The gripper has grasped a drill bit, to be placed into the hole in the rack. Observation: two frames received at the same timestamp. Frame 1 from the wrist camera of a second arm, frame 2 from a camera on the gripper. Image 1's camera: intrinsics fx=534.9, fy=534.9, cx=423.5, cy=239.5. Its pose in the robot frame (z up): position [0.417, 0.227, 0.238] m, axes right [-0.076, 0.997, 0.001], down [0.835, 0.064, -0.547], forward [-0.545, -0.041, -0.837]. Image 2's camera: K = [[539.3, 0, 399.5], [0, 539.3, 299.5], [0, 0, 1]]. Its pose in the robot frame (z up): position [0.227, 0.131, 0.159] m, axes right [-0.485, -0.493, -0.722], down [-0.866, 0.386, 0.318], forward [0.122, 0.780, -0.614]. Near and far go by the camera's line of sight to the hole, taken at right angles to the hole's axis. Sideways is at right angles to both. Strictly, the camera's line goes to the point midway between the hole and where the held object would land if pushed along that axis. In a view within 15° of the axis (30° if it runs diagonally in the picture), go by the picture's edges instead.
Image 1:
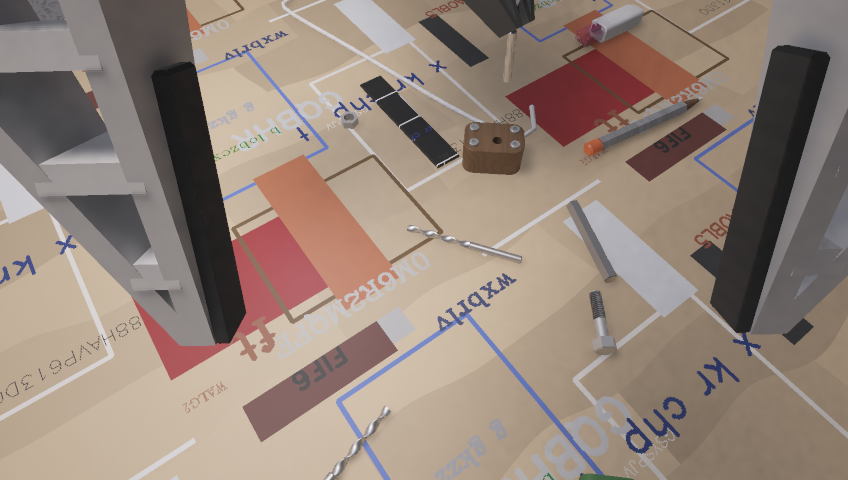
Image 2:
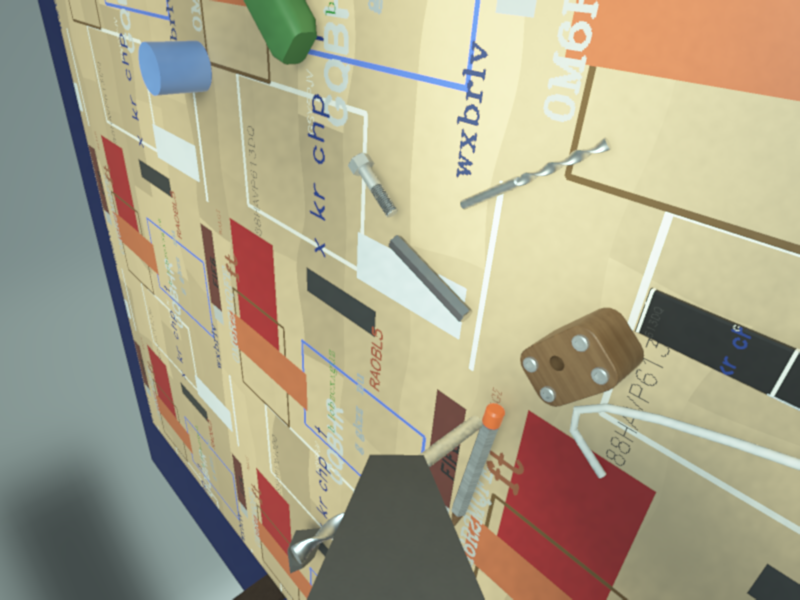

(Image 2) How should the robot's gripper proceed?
It's lined up and straight, so slide it straight in.
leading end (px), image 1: (506, 80)
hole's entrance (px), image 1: (497, 140)
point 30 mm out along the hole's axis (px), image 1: (504, 99)
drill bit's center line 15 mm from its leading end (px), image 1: (509, 54)
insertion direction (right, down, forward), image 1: [0.00, 0.55, 0.84]
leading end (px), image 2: (477, 421)
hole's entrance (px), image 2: (556, 363)
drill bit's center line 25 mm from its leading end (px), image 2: (417, 466)
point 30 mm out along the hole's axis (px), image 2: (501, 402)
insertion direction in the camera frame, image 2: [0.72, -0.32, 0.61]
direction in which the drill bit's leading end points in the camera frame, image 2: [0.70, -0.31, 0.64]
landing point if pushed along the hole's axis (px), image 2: (557, 363)
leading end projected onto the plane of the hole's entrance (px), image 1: (496, 140)
